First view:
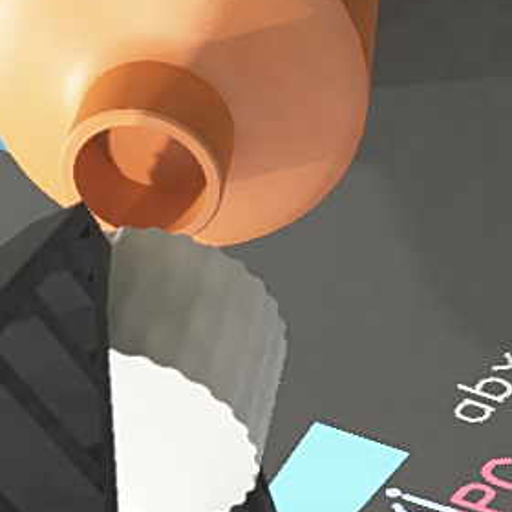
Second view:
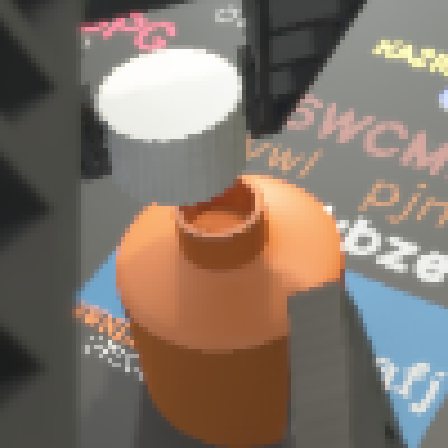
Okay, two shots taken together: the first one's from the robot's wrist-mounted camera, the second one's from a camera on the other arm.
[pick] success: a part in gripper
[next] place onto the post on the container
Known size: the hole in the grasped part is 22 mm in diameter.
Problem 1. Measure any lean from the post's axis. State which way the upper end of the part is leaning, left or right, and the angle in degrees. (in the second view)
Right, 2 degrees
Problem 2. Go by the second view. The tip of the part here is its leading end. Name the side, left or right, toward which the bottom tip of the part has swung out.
left
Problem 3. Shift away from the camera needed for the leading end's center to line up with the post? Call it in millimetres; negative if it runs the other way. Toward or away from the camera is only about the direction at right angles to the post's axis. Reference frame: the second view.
+4
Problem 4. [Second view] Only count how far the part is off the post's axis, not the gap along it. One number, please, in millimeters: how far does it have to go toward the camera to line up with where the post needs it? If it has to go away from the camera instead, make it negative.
-4 mm
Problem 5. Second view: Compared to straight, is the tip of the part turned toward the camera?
Yes
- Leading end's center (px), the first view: (160, 325)
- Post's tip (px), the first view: (139, 183)
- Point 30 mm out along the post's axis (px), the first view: (79, 368)
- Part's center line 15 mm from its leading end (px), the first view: (124, 430)
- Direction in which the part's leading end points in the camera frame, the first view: [0.25, -0.74, 0.62]
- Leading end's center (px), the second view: (180, 158)
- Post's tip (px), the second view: (218, 203)
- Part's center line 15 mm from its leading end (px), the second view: (170, 100)
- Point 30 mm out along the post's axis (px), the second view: (198, 99)
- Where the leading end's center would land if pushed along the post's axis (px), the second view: (193, 223)
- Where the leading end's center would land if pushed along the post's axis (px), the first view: (190, 212)
